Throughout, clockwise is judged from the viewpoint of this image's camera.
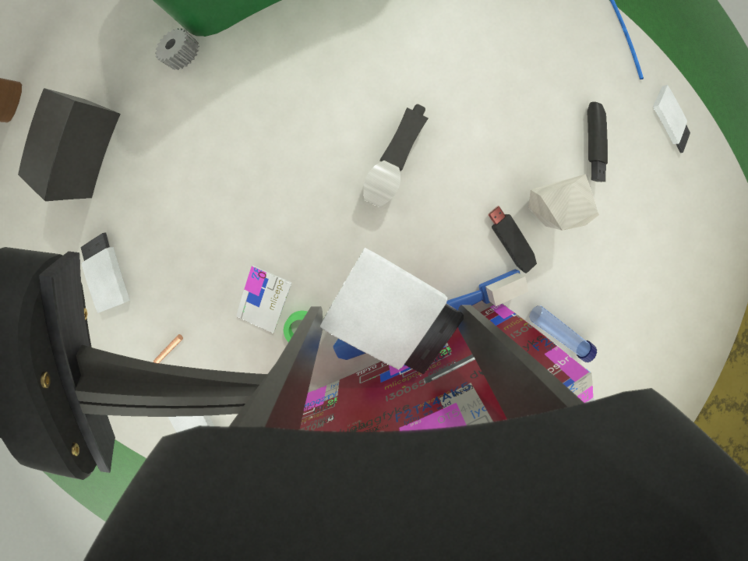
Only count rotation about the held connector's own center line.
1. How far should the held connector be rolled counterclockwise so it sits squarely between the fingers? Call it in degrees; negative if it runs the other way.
3
